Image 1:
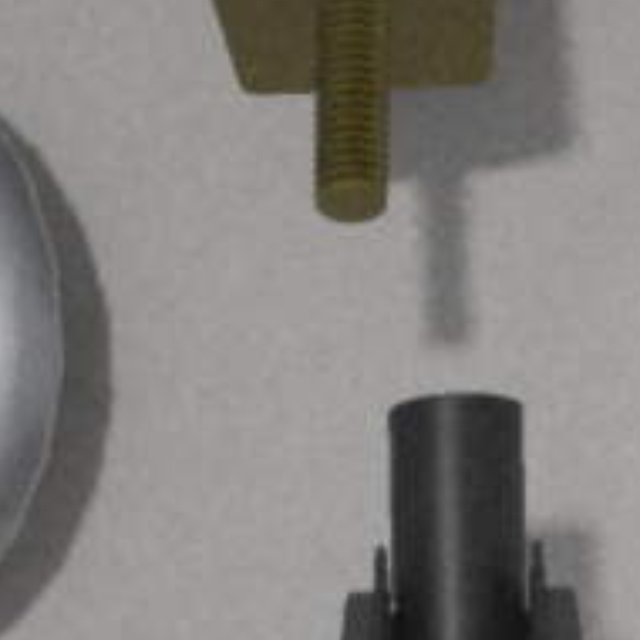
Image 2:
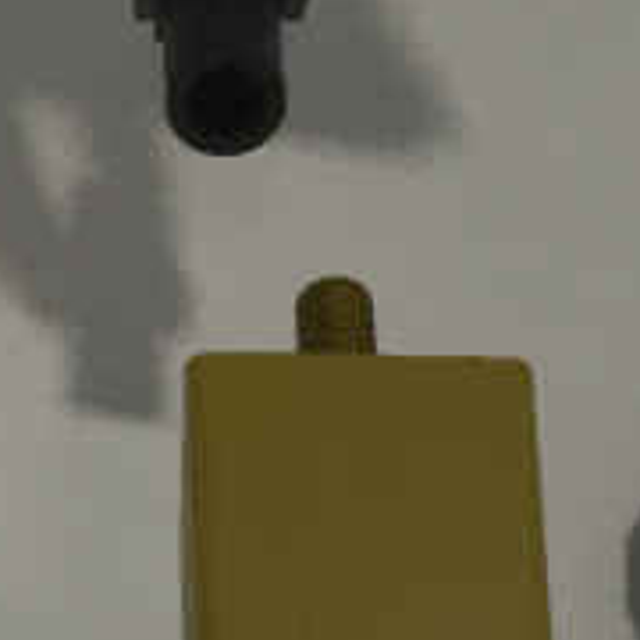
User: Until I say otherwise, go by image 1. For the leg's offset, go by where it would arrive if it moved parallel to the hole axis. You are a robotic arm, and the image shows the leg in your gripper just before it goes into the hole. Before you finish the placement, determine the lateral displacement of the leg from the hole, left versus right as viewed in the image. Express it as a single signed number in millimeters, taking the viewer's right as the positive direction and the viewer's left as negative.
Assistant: -10.1 mm

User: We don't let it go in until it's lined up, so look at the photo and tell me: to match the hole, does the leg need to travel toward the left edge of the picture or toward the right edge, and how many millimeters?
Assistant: Toward the right edge, 10.1 mm

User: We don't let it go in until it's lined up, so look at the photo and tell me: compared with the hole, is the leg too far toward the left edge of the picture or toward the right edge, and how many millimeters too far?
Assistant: Toward the left edge, 10.1 mm

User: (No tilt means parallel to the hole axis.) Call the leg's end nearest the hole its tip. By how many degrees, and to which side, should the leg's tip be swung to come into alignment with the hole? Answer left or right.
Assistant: 2 degrees, right

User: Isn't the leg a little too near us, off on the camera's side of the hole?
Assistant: No

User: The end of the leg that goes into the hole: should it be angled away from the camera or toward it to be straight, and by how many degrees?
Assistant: Away from the camera, 4°

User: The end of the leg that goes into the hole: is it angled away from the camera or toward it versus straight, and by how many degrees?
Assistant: Toward the camera, 4°
